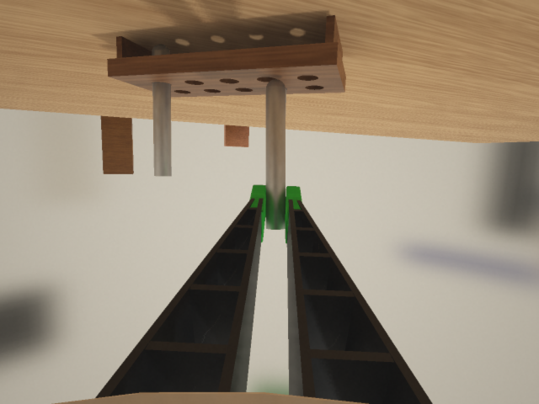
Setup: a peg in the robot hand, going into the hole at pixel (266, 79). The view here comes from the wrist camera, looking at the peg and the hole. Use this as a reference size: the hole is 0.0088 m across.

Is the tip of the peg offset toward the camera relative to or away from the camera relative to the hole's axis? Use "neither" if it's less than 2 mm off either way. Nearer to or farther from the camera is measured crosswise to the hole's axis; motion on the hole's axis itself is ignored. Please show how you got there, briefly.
Tip at [275, 79], hole at [266, 79]
Gap along the axis ≈ 1.2 mm
Pushed straight in, it lands at [275, 76]
Its miss has a component of 3.2 px toward the camera
Scale that way ≈ 0.61 px/mm
Offset = 3.2 / 0.61 = 5.2 mm
So: toward
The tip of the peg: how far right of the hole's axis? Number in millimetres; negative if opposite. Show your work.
Tip at [275, 79], hole at [266, 79]
Gap along the axis ≈ 1.2 mm
Pushed straight in, it lands at [275, 76]
Its miss has a component of 8.7 px right
Scale that way ≈ 2.38 px/mm
Offset = 8.7 / 2.38 = 3.7 mm
So: +3.7
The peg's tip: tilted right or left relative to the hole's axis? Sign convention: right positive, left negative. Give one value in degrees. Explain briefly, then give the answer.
Tip at [275, 79]
50 mm back along its center line: [275, 200]
If it were straight, that would be at [271, 199]
The difference has a component of 4.2 px right
At about 2.33 px/mm, that's 4.2 / 2.33 = 1.8 mm
Its rear end leans asin(1.8 / 50) = 2° that way, so its tip points left
So: -2
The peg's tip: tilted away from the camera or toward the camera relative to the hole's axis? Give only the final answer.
away
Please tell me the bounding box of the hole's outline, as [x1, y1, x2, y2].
[256, 76, 277, 82]
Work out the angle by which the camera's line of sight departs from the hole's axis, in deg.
76
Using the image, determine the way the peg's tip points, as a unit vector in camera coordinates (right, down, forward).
[0.00, -1.00, -0.05]
